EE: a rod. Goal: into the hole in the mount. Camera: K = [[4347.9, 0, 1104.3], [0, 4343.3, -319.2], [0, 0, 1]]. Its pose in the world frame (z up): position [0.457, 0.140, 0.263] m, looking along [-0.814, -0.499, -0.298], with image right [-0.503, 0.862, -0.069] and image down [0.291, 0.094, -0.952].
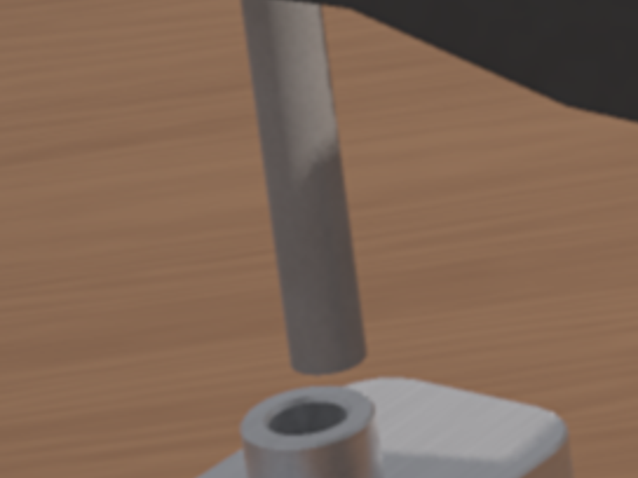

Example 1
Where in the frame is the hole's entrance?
(307, 415)
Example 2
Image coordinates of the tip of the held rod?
(328, 358)
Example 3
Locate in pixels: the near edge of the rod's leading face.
(331, 374)
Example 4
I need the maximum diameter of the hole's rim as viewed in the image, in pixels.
79 px
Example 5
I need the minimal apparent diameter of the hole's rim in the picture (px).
34 px
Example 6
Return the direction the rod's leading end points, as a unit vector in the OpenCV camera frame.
[0.07, 0.95, 0.30]
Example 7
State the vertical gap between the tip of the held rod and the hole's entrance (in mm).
8.0 mm
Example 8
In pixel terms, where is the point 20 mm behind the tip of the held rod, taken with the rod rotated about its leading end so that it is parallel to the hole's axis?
(307, 200)
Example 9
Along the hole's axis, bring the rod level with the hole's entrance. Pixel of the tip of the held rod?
(337, 420)
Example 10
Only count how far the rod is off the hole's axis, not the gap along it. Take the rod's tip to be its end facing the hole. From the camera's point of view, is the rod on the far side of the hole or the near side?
The near side
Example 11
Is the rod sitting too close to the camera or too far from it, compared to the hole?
Too close
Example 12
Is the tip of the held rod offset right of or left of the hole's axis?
Right
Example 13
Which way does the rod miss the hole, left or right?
right
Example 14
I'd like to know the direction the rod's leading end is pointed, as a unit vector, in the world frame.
[0.00, 0.00, -1.00]
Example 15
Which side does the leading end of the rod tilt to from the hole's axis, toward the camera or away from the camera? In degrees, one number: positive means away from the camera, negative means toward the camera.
0
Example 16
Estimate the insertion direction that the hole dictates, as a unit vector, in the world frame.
[0.00, 0.00, -1.00]
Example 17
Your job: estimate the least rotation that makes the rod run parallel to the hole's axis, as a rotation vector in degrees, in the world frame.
[0, 0, 0]
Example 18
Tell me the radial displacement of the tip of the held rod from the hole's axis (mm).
4.2 mm
